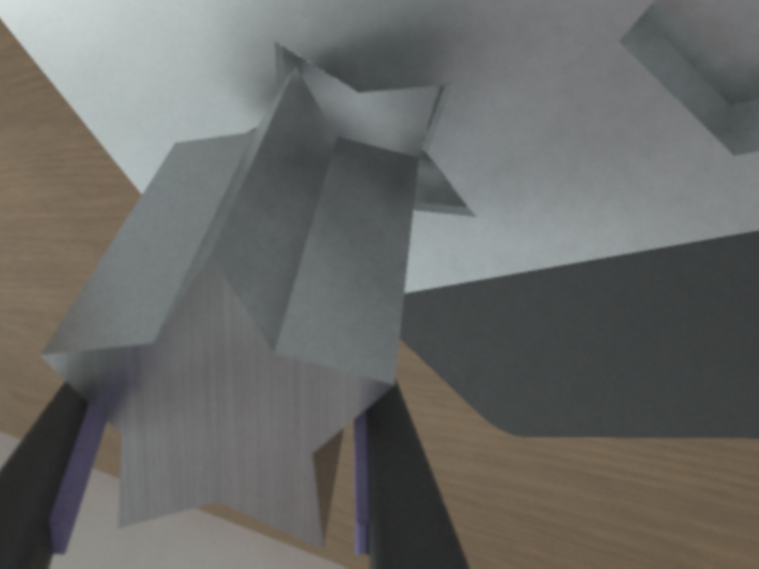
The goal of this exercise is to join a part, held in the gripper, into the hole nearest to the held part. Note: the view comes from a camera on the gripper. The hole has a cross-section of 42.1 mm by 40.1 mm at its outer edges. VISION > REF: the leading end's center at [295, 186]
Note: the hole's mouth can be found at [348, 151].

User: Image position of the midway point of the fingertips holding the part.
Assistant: [238, 352]
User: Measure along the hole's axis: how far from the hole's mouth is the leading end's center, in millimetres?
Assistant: 9.5 mm
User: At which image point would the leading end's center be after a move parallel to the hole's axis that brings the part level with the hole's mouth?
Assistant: [311, 146]
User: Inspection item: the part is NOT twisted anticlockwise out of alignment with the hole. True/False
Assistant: True
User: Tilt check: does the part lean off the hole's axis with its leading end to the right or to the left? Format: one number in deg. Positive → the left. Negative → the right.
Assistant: 2
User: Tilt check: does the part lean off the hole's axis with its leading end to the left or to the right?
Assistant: Left
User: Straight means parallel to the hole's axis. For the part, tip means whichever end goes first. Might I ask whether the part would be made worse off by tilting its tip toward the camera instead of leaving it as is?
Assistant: No
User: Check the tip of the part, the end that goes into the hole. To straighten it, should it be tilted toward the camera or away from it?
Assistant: Toward the camera
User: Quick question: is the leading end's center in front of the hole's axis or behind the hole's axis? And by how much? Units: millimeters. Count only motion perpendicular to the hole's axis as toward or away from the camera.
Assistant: Behind, 1.8 mm
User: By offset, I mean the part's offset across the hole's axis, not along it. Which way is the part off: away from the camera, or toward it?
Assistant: away
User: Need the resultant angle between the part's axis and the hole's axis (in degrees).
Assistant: 19 deg
